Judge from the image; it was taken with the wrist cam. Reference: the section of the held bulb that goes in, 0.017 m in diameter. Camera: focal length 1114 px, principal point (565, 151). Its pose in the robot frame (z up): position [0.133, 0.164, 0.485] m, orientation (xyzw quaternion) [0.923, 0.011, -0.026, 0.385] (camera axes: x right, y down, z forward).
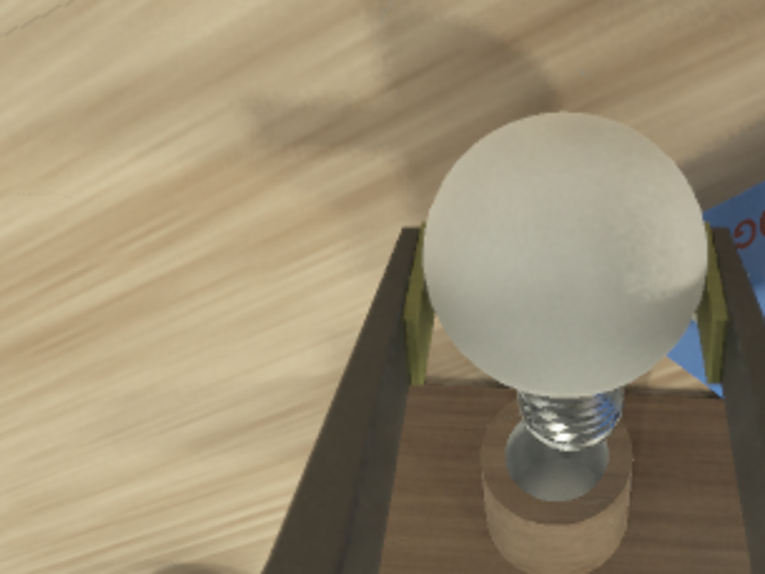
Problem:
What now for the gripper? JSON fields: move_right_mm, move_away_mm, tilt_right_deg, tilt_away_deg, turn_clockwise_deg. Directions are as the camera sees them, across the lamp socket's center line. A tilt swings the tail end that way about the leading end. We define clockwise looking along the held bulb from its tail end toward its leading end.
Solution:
{"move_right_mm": -2.4, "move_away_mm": 1.3, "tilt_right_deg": 1, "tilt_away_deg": 1, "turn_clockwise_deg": 0}

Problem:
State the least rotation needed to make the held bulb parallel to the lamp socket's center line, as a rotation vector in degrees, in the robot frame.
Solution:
[-2, 0, -1]

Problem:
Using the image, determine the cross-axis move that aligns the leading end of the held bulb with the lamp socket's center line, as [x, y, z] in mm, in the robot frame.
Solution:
[-2.4, 0.0, -1.1]

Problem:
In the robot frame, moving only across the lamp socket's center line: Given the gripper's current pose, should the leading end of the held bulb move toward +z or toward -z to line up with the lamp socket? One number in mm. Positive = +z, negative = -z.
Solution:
-1

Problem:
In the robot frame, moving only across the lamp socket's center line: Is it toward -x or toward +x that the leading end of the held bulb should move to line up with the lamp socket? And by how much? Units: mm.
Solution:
2 mm -x
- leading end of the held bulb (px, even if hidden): (570, 404)
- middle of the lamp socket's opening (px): (556, 453)
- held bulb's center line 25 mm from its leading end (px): (567, 313)
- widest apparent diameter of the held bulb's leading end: 97 px
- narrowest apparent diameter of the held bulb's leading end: 85 px
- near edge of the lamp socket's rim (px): (556, 501)
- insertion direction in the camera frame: [0.00, 0.70, 0.71]
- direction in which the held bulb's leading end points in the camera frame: [0.02, 0.69, 0.73]
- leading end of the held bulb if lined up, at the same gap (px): (555, 398)
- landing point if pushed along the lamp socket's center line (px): (570, 460)
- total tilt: 2 deg
